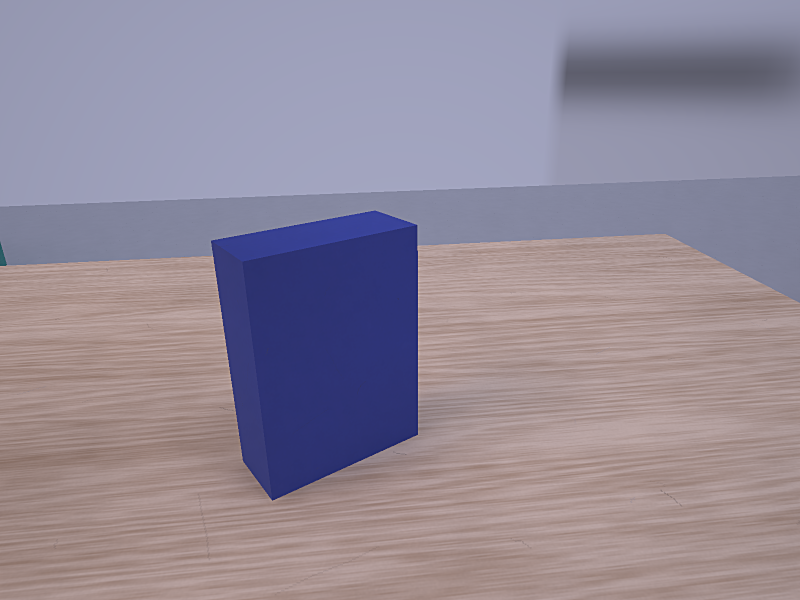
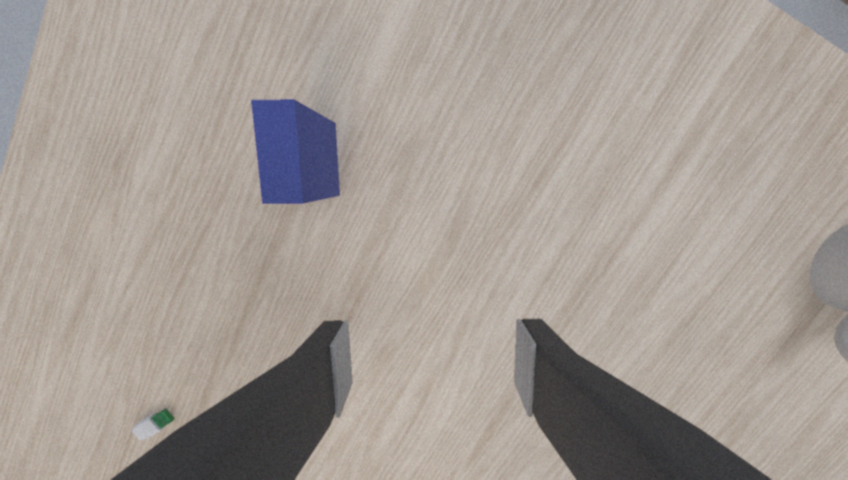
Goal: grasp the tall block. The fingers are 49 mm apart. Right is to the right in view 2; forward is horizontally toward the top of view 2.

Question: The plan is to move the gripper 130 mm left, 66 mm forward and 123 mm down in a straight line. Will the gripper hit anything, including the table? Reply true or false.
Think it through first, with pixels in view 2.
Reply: Path of the gripper's tip: [432, 351] to [229, 153]
Height above the table: 140 mm to 18 mm
After 130 mm, a finger hits the tall block at [299, 167].
Answer: true
